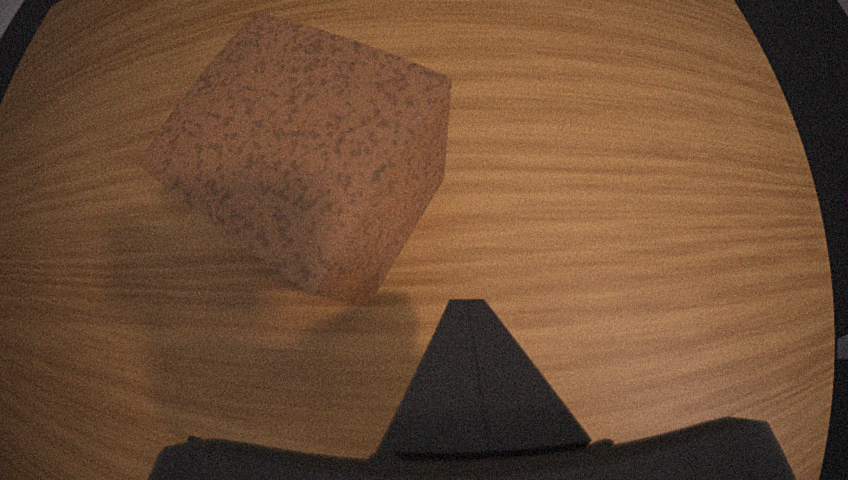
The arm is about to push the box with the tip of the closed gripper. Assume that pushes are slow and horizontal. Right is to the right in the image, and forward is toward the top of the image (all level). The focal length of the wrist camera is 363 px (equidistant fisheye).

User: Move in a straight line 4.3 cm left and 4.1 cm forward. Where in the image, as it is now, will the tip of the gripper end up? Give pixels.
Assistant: (331, 186)

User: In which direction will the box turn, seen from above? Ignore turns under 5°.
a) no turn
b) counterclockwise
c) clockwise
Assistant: a

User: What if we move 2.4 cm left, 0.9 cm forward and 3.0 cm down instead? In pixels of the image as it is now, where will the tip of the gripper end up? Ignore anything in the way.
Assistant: (394, 291)

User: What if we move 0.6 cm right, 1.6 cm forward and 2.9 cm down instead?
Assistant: (472, 272)

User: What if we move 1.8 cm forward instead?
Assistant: (464, 254)

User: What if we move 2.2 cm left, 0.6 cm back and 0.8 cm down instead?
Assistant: (395, 334)
